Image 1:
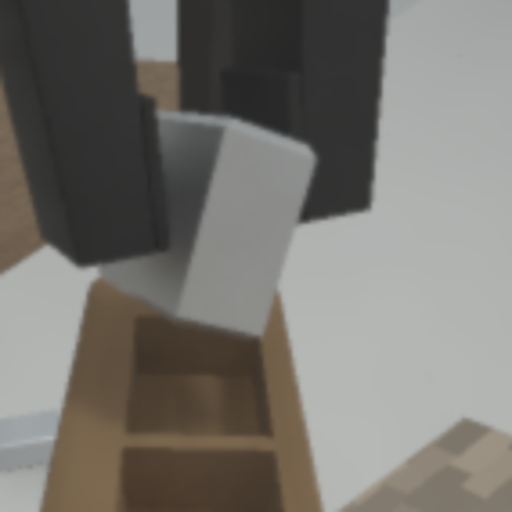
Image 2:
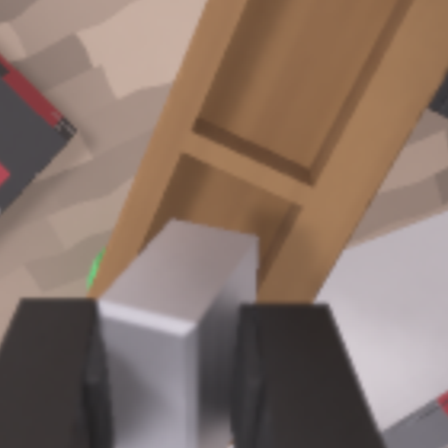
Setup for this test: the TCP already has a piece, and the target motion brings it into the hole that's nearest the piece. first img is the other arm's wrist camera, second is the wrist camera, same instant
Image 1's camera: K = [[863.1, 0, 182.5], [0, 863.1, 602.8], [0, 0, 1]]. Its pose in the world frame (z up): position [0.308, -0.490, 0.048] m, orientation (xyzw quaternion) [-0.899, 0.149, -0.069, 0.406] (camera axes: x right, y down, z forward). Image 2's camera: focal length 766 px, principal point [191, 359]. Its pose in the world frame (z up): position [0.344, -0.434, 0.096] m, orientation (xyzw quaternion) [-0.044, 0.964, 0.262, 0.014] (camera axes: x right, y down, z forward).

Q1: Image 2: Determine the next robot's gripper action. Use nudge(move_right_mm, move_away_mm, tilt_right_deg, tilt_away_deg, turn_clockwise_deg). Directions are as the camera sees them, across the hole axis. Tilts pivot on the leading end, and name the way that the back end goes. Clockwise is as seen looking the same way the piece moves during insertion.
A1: nudge(-3.8, 0.1, 19, -11, 22)

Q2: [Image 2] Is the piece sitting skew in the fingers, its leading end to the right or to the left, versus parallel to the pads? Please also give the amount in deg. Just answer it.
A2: 23.5° right

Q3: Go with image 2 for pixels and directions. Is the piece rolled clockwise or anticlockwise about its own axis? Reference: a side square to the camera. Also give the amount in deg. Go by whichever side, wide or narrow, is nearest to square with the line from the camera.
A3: 26.9° anticlockwise

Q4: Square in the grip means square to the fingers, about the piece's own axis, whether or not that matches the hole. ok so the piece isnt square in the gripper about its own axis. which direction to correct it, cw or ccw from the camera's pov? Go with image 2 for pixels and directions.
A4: cw

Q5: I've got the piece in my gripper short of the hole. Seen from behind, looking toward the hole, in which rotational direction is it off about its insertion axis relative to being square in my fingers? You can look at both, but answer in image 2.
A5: Counter-clockwise
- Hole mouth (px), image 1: [197, 369]
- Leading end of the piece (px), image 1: [171, 309]
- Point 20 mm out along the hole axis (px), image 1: [203, 215]
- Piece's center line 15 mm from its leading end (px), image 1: [204, 183]
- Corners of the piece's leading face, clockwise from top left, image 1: [105, 281], [166, 296], [248, 341], [178, 325]
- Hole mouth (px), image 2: [192, 285]
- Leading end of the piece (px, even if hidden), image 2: [216, 314]
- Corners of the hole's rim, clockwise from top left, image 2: [181, 151], [303, 206], [201, 397], [94, 354]
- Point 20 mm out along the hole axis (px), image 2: [182, 351]
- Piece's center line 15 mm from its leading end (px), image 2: [170, 380]
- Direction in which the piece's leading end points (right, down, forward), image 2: [0.40, -0.58, 0.71]
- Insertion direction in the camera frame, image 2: [0.06, -0.49, 0.87]
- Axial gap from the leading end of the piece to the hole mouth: 8.9 mm
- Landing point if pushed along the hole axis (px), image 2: [218, 287]
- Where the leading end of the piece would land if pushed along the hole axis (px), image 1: [171, 373]

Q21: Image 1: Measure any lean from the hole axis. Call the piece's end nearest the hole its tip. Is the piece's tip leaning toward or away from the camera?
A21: It's leaning toward the camera.
